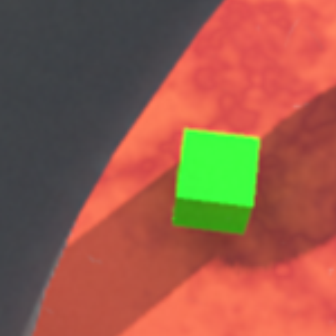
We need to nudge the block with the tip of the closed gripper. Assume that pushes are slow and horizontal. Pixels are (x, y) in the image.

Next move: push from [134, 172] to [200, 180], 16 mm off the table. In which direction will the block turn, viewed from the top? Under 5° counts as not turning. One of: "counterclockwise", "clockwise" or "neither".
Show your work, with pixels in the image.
In the image, it goes mostly right.
The center of mass is at [214, 182].
The push's line passes through the center of mass.
Pushing right, through the center of mass, slides it with almost no turn.
Answer: neither
